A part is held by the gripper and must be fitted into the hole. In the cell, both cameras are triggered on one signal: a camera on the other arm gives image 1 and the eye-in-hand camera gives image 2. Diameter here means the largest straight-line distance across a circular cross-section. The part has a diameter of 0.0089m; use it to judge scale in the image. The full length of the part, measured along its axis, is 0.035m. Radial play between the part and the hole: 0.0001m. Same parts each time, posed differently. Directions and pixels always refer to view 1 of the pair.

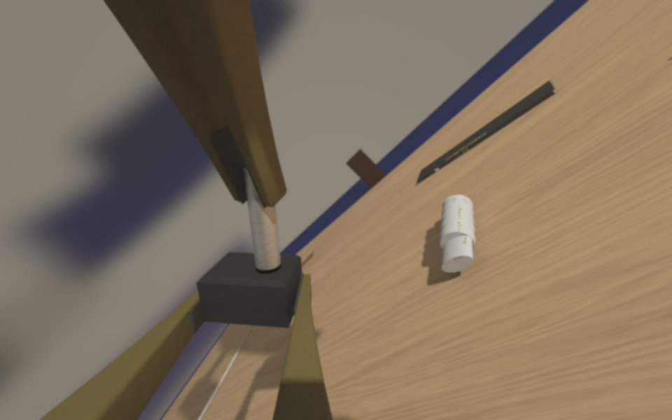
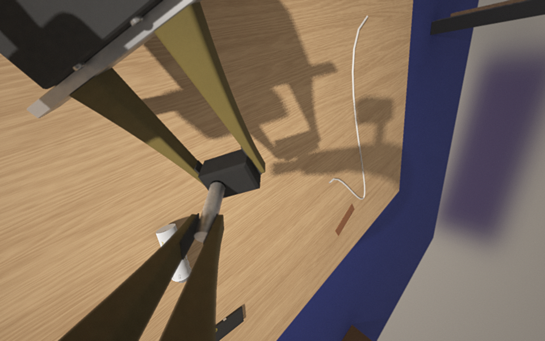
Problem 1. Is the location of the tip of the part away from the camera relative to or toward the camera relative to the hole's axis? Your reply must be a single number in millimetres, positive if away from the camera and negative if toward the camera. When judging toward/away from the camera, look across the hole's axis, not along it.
0.0
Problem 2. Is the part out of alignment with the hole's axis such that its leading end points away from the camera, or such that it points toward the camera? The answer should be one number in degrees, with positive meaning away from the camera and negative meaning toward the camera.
0
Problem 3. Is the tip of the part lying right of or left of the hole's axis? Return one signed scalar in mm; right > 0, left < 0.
0.0
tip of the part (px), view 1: [268, 263]

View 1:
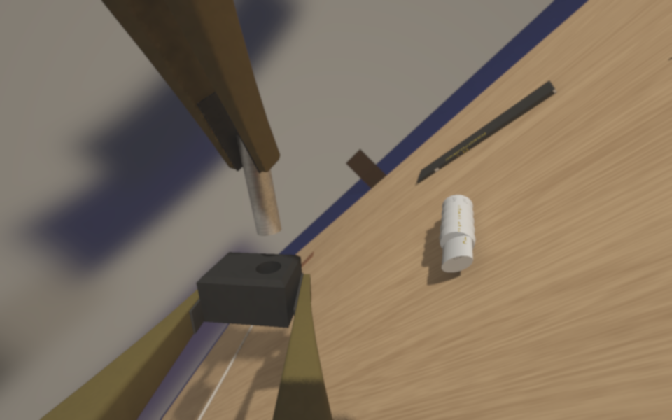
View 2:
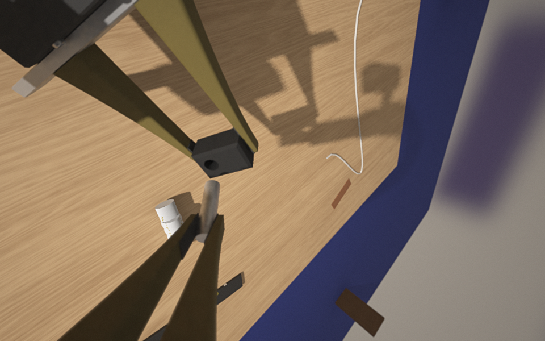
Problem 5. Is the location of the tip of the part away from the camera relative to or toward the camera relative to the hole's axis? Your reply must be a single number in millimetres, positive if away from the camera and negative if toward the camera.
4.9
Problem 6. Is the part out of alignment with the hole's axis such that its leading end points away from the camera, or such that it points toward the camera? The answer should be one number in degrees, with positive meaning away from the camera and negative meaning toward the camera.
-2
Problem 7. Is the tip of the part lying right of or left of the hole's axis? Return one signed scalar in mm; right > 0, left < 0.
1.7
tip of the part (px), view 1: [269, 231]

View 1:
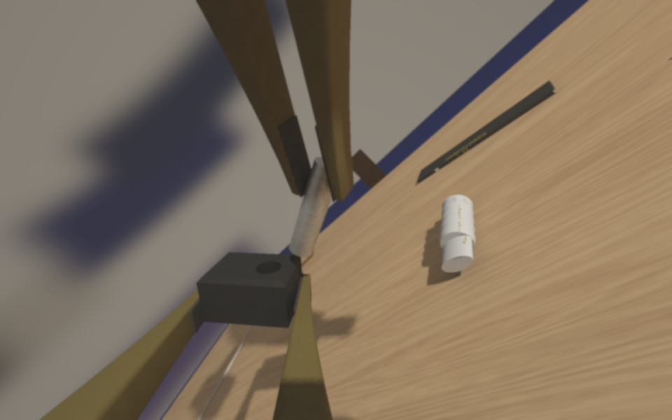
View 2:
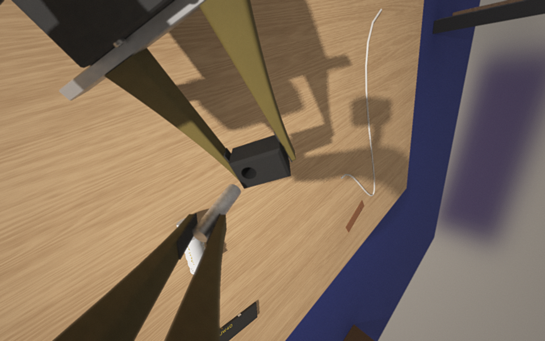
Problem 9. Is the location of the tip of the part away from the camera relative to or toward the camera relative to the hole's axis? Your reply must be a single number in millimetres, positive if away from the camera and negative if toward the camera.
0.8
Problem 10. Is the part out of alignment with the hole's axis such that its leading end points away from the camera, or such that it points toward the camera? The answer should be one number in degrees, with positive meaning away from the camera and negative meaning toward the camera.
14
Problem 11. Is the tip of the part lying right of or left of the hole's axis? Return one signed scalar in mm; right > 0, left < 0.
12.2
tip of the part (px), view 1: [300, 249]

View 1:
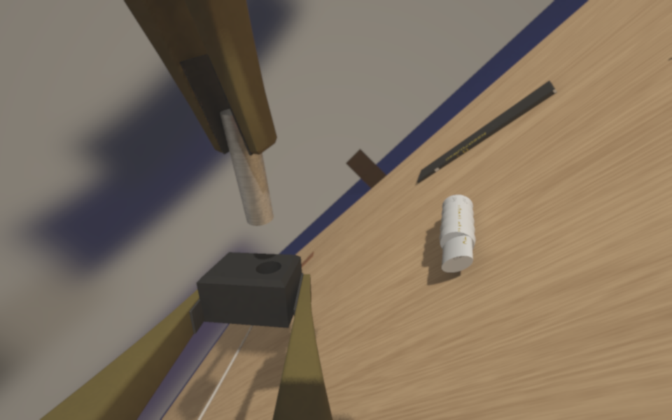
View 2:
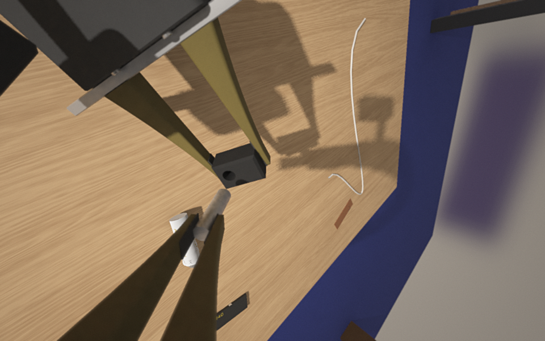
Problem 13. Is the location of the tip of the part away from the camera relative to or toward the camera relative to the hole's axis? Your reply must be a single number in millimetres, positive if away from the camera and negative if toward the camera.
-1.0
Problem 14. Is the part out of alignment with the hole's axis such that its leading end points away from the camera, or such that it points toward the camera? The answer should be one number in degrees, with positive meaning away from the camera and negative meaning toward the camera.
14
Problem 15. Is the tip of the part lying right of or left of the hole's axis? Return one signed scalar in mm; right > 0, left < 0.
-1.0
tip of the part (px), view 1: [260, 218]

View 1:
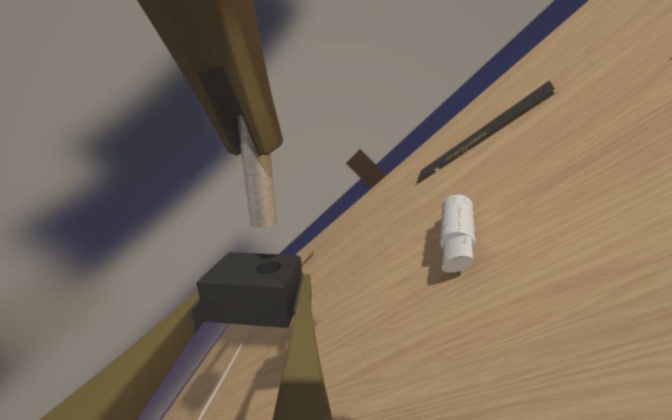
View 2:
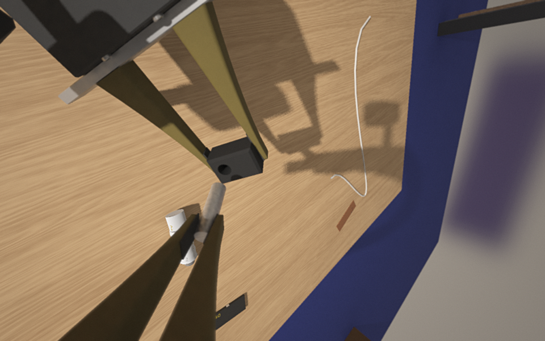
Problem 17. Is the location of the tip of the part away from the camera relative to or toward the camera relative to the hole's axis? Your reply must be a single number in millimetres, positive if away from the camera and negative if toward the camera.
-0.1
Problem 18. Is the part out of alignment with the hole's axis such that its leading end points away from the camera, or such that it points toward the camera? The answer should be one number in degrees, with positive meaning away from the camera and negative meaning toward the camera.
0
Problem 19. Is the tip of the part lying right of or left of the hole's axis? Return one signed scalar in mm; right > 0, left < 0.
0.0
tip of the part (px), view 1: [263, 222]
